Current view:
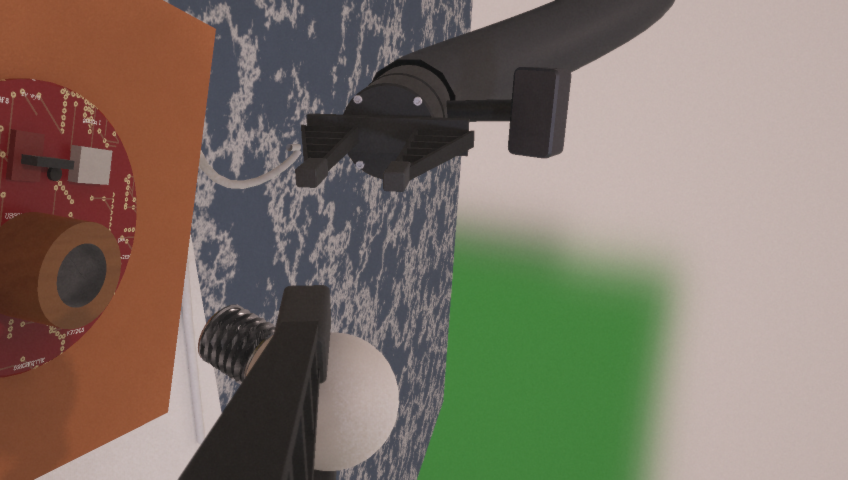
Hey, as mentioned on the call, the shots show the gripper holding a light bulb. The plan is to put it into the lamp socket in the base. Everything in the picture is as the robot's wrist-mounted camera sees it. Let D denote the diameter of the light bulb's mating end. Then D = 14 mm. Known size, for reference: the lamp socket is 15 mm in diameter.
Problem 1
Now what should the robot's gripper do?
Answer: Swing the light bulb's rear end 15.8° up in the image and 7.5° away from the camera, pivoting on its leading end. Move the light bulb 5.9 mm up in the image and 0.6 mm away from the camera. Then guide it straight in.

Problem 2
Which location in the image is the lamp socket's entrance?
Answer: (82, 275)

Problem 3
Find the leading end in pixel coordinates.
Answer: (221, 332)

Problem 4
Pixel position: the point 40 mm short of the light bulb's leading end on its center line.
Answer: (372, 424)

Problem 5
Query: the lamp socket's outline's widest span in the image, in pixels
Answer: 66 px

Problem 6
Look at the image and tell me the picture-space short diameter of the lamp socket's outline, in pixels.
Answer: 47 px

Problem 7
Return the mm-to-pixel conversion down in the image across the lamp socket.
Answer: 4.4

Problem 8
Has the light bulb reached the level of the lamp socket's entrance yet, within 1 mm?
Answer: no

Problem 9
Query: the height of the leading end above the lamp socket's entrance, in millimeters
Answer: 37.6 mm

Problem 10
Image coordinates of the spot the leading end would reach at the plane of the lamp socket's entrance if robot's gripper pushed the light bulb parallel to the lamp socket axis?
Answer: (73, 300)

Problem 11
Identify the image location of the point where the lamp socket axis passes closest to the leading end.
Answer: (229, 305)
